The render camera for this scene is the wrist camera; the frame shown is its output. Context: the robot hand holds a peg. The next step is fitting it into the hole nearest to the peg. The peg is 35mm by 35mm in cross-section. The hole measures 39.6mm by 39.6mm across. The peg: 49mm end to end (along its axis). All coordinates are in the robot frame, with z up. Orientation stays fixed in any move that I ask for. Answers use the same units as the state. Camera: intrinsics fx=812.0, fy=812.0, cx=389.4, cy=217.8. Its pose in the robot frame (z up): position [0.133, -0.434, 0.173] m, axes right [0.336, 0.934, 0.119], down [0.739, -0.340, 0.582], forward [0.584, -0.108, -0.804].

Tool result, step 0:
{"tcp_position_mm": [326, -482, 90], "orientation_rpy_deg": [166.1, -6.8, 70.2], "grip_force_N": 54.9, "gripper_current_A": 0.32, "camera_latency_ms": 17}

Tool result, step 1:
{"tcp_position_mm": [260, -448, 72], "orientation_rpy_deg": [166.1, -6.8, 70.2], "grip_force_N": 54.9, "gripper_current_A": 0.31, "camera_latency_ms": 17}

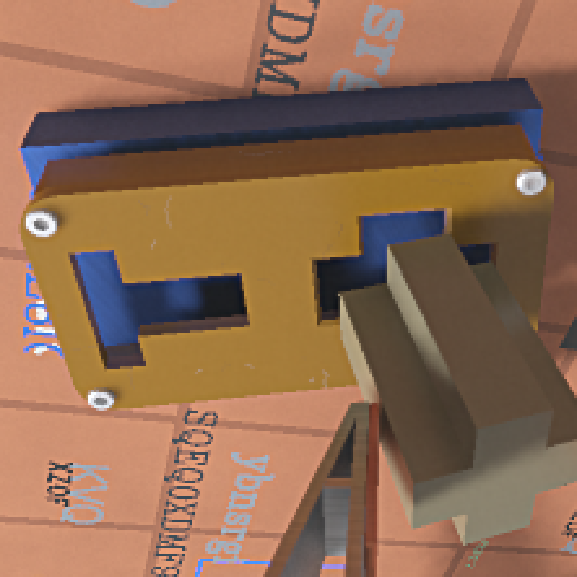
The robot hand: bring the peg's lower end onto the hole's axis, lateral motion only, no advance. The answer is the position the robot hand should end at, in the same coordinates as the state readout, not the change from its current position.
[260, -450, 72]
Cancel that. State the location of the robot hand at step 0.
[326, -482, 90]
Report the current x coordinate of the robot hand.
260 mm
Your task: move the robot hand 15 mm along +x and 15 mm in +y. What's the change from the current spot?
[15, 15, 0]
